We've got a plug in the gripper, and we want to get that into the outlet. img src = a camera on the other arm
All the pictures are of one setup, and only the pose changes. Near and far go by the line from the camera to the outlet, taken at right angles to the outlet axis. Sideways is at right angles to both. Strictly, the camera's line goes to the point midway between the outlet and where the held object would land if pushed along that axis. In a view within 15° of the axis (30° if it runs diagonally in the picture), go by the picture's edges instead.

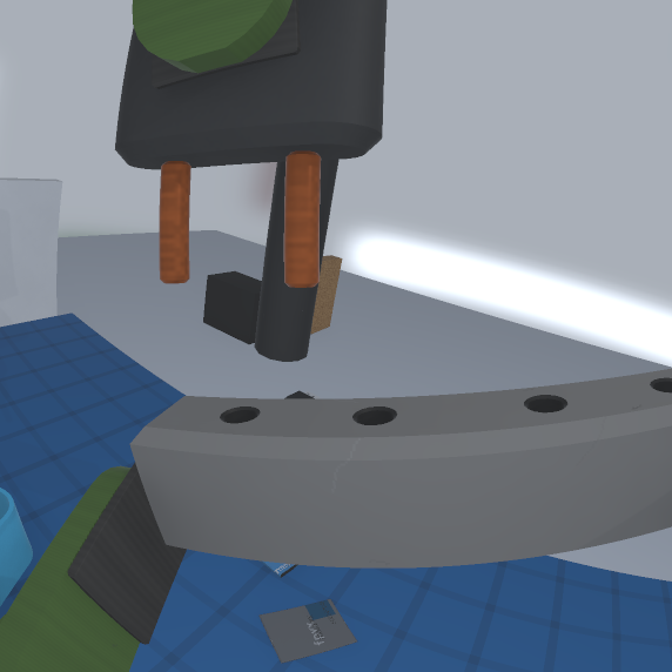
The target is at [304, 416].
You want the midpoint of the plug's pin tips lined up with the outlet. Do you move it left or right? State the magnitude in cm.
0.69 cm right
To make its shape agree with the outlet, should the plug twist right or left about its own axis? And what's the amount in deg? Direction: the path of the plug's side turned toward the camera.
2 degrees right
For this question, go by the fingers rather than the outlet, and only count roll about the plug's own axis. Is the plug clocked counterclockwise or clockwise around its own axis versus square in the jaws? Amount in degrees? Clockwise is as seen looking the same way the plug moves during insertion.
4 degrees clockwise
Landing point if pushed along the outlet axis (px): [252, 414]

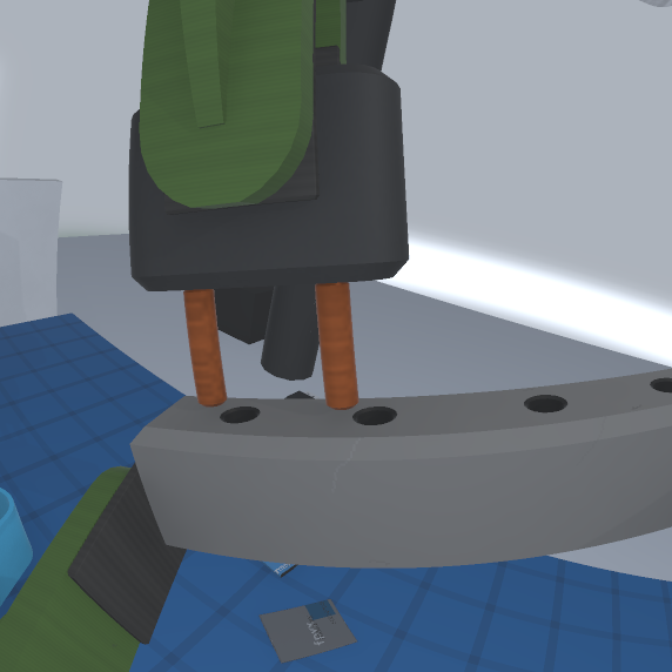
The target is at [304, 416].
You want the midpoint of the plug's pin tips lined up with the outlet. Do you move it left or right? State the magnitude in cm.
0.38 cm right
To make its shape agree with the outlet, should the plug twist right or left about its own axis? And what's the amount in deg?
0 degrees
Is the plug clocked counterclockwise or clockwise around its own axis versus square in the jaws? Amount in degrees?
0 degrees
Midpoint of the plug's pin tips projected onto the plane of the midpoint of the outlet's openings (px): [276, 415]

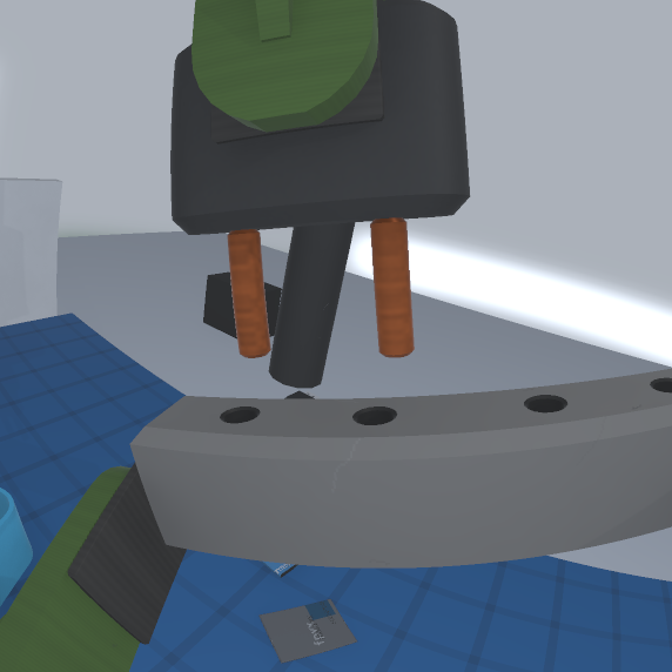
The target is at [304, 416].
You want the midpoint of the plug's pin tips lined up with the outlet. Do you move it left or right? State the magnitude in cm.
0.34 cm left
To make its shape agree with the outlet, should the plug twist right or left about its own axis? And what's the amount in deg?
4 degrees right
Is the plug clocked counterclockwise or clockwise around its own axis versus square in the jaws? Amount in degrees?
4 degrees clockwise
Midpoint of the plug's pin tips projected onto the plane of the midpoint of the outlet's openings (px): [330, 416]

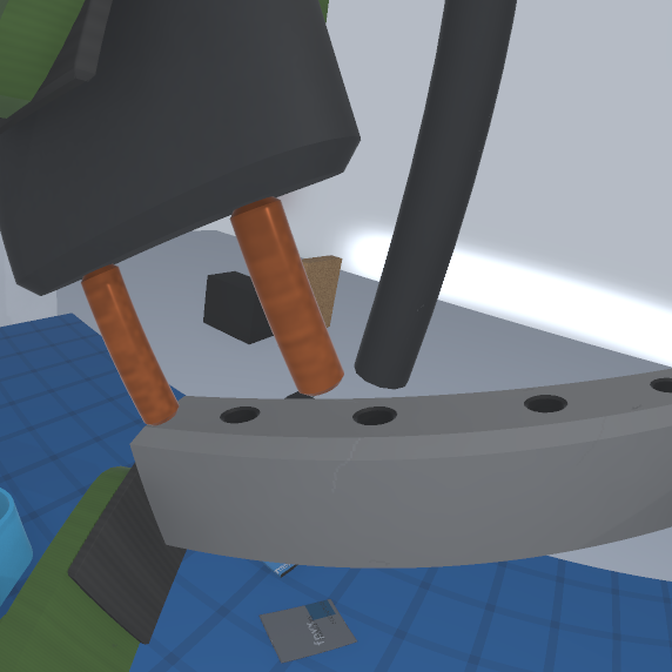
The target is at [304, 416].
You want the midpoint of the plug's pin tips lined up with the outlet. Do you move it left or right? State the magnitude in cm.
0.76 cm right
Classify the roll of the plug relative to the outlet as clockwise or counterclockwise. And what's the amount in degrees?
3 degrees clockwise
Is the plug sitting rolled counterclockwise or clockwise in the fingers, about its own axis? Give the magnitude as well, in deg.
13 degrees counterclockwise
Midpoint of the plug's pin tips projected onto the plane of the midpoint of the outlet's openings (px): [251, 481]

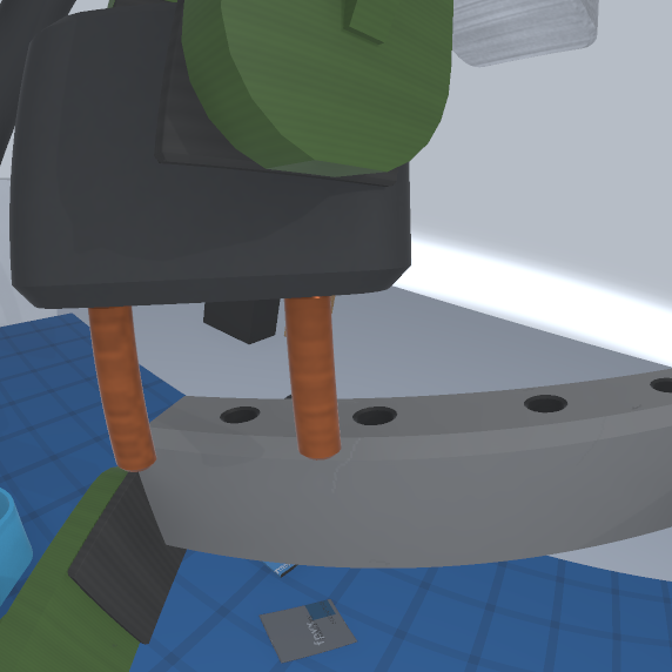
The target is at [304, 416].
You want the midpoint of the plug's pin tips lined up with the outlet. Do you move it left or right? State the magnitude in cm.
0.98 cm right
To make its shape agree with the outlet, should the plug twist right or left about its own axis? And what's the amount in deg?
21 degrees left
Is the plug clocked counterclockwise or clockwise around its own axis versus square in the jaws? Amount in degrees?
32 degrees clockwise
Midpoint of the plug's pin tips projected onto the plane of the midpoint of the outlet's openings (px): [233, 484]
